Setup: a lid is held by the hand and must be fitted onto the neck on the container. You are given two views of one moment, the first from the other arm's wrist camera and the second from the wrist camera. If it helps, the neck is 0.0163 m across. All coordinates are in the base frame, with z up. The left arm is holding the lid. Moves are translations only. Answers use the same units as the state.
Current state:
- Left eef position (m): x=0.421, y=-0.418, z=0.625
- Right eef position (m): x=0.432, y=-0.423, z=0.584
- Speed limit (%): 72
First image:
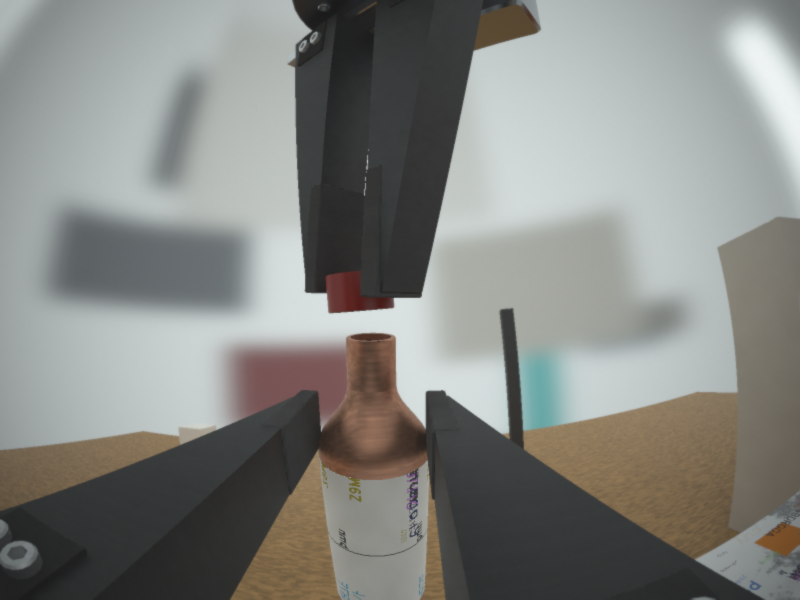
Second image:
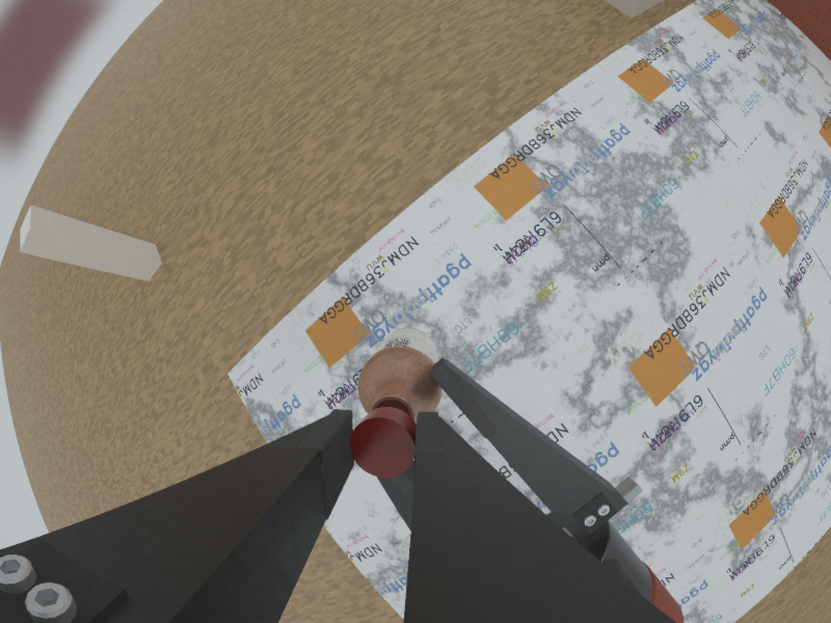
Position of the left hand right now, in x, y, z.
x=0.421, y=-0.418, z=0.625

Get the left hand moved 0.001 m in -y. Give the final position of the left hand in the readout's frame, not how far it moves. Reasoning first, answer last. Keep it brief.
Now at x=0.421, y=-0.418, z=0.625
Move by x=0.000, y=-0.001, z=0.000
x: 0.421 + 0.000 = 0.421
y: -0.418 - 0.001 = -0.419
z: 0.625 + 0.000 = 0.625
Answer: x=0.421, y=-0.419, z=0.625
